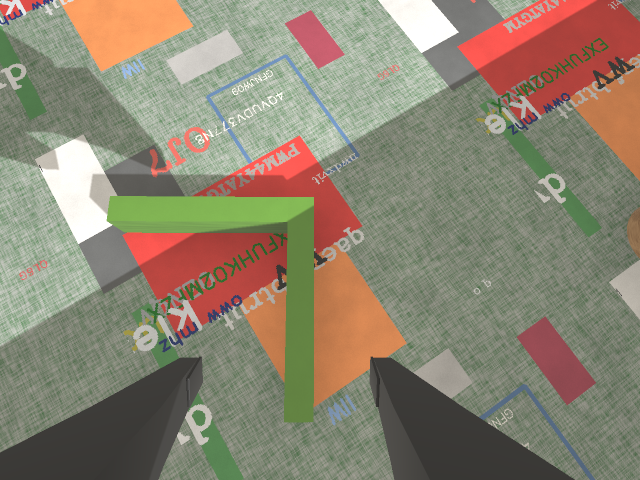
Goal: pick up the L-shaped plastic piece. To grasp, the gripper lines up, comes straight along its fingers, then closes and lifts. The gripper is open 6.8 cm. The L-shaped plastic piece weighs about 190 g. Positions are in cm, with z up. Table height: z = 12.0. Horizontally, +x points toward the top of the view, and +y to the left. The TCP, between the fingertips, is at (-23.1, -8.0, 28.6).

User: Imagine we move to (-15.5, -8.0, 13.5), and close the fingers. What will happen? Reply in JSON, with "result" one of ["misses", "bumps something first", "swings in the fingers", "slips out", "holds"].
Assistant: {"result": "holds"}

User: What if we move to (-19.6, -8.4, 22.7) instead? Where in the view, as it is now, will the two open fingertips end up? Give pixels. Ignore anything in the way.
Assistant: (241, 299) and (361, 300)

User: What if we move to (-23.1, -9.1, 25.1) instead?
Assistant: (243, 365) and (382, 366)
